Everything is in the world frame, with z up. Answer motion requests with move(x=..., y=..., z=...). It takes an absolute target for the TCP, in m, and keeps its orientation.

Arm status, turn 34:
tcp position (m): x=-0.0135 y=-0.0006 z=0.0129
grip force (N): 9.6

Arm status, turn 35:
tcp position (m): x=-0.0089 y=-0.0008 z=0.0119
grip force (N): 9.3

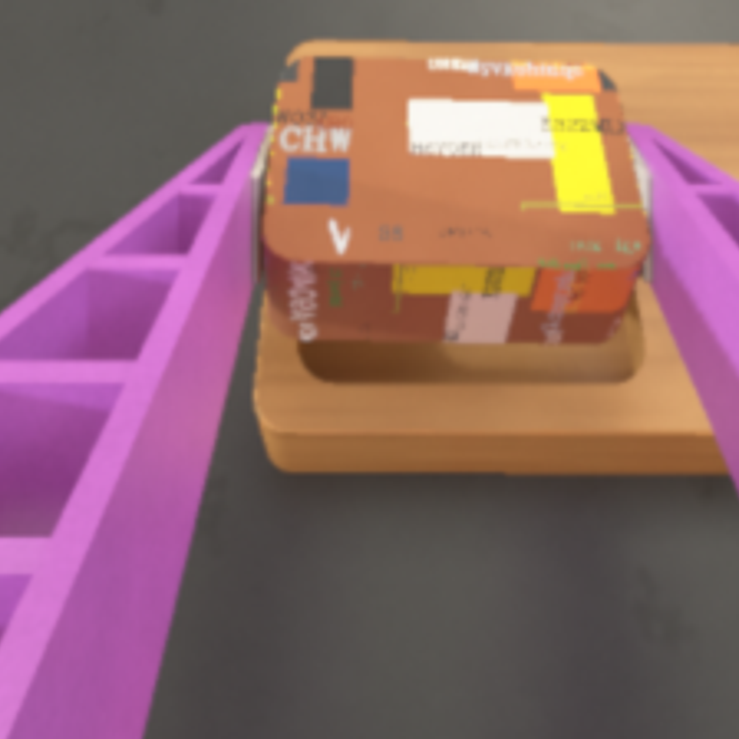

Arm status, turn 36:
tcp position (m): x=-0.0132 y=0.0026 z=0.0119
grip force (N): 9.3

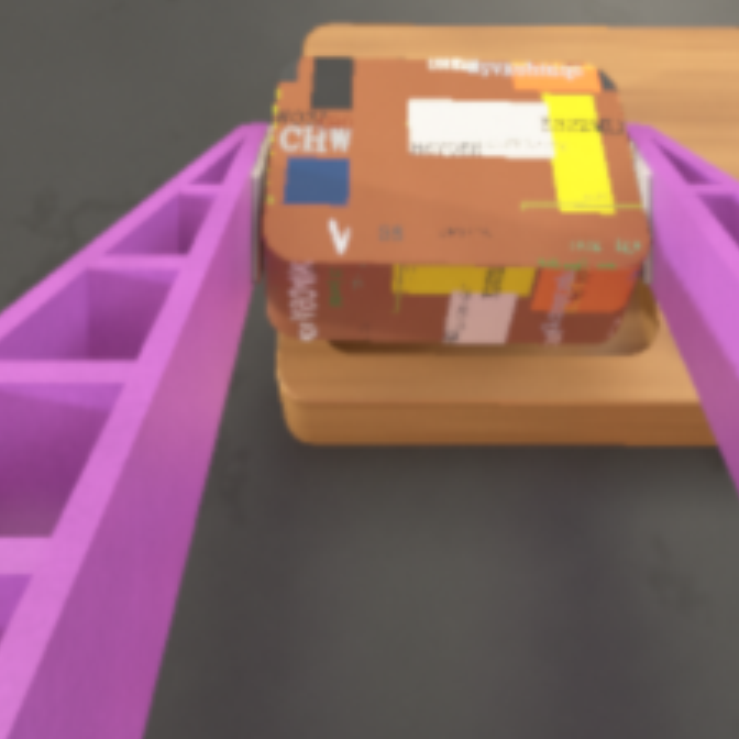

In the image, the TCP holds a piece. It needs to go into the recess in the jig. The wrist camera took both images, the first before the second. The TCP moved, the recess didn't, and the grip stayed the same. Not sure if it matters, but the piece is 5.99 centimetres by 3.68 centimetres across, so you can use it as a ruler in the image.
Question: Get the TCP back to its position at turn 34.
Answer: move(x=-0.0135, y=-0.0006, z=0.0129)

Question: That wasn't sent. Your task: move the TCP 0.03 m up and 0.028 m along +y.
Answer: move(x=-0.0132, y=0.0306, z=0.0419)
